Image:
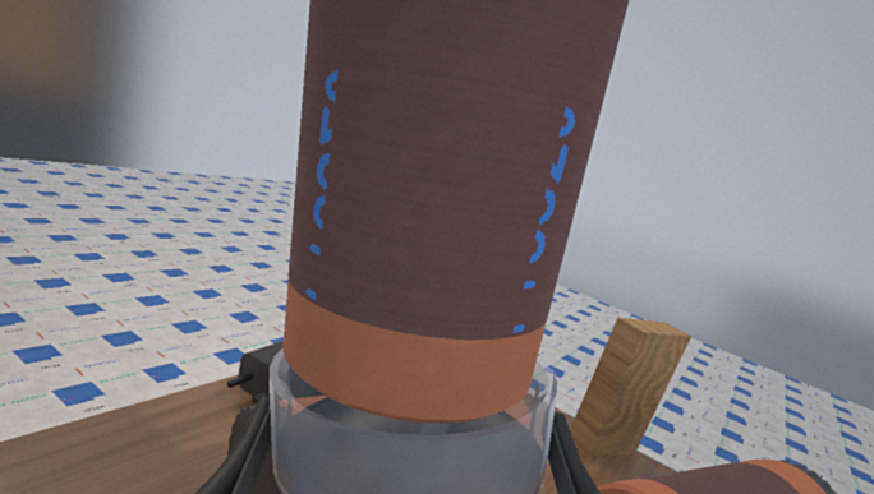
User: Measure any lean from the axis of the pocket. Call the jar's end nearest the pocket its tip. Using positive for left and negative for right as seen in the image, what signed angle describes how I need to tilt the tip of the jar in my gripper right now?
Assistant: -6°
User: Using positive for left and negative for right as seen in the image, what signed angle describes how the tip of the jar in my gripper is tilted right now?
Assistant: 6°
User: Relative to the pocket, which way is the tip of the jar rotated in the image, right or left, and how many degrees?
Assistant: Left, 6 degrees
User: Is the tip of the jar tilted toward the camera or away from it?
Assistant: away
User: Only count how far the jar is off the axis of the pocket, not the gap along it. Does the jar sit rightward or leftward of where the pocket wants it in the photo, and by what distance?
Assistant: Leftward, 2 mm
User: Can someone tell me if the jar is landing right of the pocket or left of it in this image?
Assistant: It's landing left of it.
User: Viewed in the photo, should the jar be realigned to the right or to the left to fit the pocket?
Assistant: Right
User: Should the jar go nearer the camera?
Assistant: No
